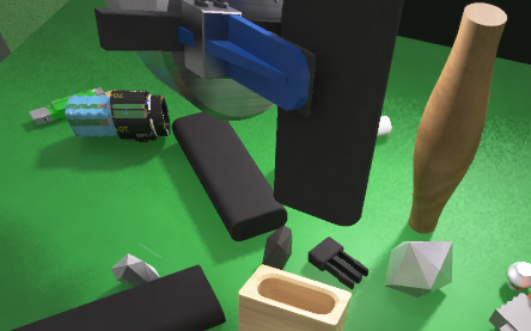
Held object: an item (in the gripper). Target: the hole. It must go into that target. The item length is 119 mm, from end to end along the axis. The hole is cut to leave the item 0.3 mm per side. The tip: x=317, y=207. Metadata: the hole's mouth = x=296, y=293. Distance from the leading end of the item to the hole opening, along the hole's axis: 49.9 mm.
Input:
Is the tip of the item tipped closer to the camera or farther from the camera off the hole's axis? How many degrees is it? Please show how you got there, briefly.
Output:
Tip at x=317, y=207
50 mm back along its center line: x=331, y=89
If it were straight, that would be at x=333, y=89
The difference has a component of 0.5 px closer to the camera
At about 0.75 px/mm, that's 0.5 / 0.75 = 0.7 mm
Its rear end leans asin(0.7 / 50) = 1° that way, so its tip points farther from the camera
Answer: 1° farther

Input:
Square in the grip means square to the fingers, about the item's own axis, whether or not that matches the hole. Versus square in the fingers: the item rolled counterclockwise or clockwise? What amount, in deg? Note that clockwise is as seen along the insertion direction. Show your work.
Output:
Across its tip, its midline runs from x=278, y=192 to x=356, y=221
Square in the fingers, that would run from x=291, y=187 to x=345, y=228
So it's rolled about 26° counterclockwise
Answer: 26° counterclockwise

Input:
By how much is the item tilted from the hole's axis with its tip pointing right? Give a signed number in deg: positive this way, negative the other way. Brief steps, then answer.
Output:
Tip at x=317, y=207
50 mm back along its center line: x=331, y=89
If it were straight, that would be at x=333, y=89
The difference has a component of 1.7 px left
At about 2.56 px/mm, that's 1.7 / 2.56 = 0.7 mm
Its rear end leans asin(0.7 / 50) = 1° that way, so its tip points right
Answer: 1

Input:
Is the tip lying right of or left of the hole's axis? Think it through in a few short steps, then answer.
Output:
Tip at x=317, y=207, hole at x=296, y=293
Gap along the axis ≈ 49.9 mm
Pushed straight in, it lands at x=305, y=292
Its miss has a component of 8.7 px right
Scale that way ≈ 1.86 px/mm
Offset = 8.7 / 1.86 = 4.7 mm
Answer: right

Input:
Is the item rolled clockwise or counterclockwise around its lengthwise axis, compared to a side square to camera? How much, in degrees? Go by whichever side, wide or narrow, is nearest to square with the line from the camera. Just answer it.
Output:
23° clockwise

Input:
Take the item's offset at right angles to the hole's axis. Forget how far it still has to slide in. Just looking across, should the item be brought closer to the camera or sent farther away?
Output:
closer

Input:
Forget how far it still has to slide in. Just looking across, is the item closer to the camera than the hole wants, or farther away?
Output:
farther away

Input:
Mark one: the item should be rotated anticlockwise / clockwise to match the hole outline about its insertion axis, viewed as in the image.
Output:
anticlockwise

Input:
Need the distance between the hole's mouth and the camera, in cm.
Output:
25.4 cm
